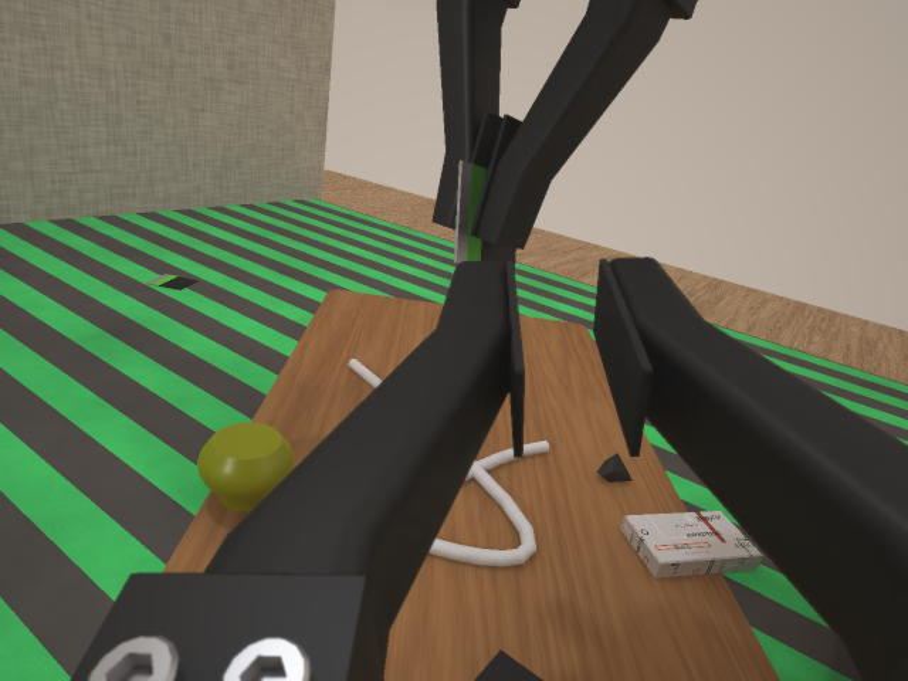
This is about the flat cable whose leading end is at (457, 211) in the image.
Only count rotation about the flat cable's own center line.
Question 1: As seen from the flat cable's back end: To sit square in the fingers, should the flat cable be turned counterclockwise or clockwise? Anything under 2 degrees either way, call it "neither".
counterclockwise
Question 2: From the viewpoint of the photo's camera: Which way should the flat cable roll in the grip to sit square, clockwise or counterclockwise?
clockwise
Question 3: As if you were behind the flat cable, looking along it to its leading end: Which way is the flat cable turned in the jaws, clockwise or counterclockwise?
clockwise
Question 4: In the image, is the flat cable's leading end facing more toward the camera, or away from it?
toward
